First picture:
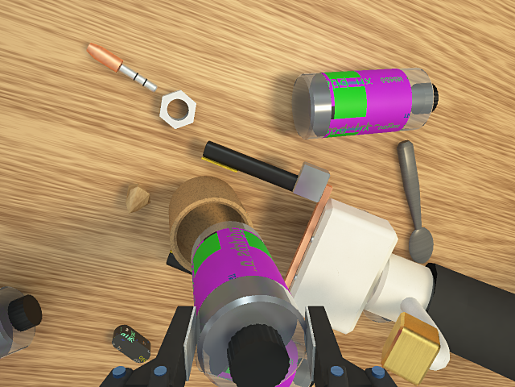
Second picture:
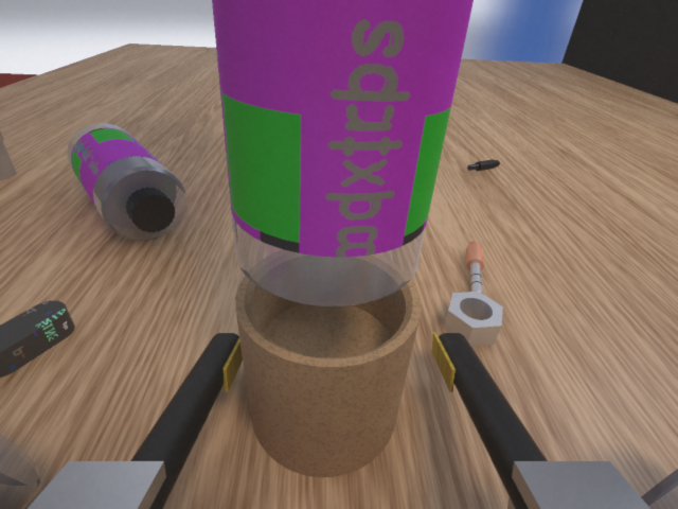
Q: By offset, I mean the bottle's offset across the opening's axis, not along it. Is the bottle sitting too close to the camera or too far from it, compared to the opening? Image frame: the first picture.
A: Too far
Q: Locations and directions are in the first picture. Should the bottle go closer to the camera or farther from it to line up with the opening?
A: Closer
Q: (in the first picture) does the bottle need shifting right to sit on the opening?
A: no
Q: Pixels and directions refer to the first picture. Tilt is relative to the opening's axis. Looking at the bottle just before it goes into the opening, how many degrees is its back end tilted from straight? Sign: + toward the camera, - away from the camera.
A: +2°
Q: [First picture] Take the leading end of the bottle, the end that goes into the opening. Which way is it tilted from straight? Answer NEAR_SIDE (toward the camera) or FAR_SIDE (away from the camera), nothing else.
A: FAR_SIDE
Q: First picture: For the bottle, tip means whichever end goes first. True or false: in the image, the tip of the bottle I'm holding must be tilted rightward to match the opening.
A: False
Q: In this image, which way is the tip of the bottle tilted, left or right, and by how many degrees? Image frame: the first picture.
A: Right, 2 degrees
